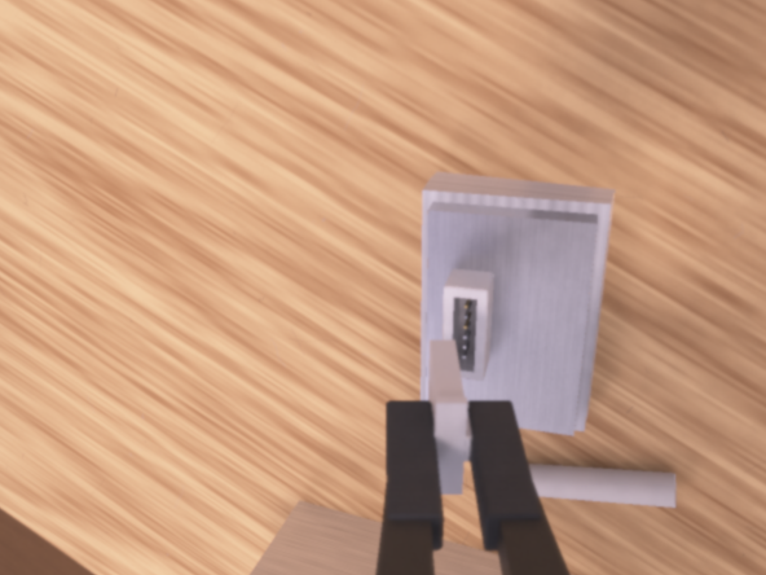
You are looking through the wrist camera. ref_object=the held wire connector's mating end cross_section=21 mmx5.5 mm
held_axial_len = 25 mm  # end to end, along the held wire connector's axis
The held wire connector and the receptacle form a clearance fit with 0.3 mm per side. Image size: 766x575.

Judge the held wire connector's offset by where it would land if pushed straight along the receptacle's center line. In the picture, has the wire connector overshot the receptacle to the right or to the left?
It has overshot to the left.
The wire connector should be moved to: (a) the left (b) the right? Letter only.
b
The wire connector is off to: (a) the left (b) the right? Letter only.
a
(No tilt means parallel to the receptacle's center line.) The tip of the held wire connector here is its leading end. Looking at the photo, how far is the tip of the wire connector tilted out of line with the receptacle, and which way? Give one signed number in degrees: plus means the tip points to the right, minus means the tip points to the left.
-14.7°
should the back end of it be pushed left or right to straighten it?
left
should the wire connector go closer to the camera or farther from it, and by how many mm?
farther from the camera, 2.9 mm
